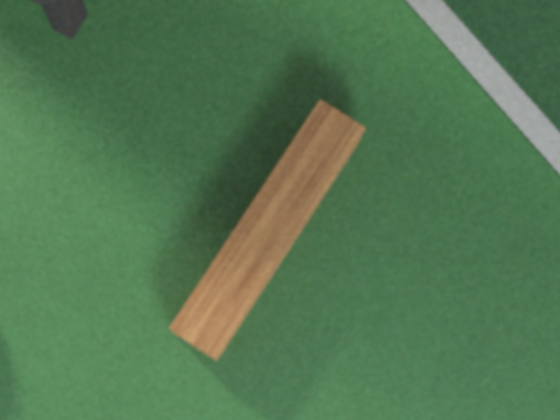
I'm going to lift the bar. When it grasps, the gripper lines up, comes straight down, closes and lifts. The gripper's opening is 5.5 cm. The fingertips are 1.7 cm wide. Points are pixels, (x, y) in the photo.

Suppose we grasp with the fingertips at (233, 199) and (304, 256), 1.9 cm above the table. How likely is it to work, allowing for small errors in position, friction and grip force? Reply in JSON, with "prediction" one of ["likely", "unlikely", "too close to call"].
{"prediction": "likely"}
